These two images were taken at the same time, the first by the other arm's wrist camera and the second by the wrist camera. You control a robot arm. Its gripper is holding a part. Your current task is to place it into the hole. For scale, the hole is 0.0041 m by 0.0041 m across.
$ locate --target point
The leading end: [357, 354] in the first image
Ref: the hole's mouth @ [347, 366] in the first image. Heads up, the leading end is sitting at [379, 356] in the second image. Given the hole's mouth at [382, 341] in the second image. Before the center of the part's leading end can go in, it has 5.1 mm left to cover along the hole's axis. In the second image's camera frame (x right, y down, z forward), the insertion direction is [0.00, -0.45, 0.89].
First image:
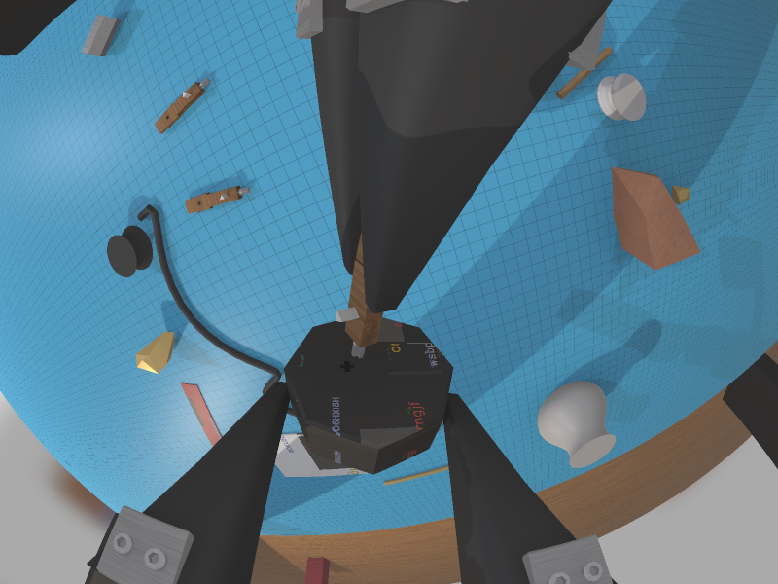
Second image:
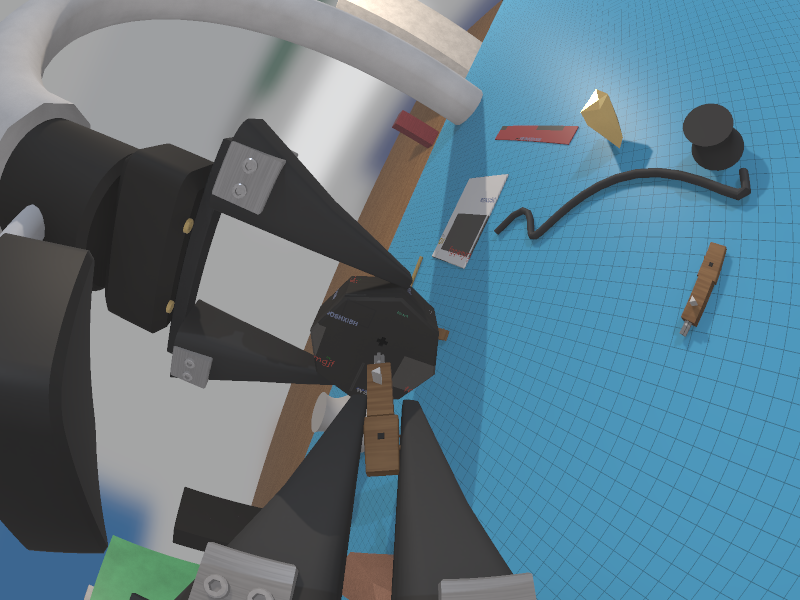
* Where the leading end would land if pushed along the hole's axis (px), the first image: [357, 365]
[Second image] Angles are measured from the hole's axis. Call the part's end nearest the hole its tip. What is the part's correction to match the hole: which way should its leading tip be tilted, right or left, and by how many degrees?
Right, 4 degrees
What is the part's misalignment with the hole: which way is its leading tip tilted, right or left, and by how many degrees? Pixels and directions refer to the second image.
Left, 4 degrees
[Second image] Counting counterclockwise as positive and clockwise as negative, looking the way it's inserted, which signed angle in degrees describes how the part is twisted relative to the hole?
29°
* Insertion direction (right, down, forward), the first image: [-0.11, 0.80, 0.59]
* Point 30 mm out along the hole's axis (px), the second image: [378, 398]
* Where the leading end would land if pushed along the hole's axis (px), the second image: [380, 347]
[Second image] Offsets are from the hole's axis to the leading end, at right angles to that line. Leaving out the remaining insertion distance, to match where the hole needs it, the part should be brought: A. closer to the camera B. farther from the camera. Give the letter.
A
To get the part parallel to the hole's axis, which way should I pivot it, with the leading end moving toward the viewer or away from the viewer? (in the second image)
Away
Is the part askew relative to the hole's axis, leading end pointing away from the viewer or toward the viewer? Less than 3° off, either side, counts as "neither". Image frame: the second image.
Toward
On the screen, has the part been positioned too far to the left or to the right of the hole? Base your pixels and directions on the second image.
It has been positioned too far to the left.
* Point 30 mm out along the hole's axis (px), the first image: [349, 282]
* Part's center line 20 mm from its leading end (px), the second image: [380, 399]
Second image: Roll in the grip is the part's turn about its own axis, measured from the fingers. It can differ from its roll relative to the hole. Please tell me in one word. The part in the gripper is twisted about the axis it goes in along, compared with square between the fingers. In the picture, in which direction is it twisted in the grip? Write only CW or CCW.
CCW
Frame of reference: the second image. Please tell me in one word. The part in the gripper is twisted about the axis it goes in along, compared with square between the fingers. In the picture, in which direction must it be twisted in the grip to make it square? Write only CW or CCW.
CW
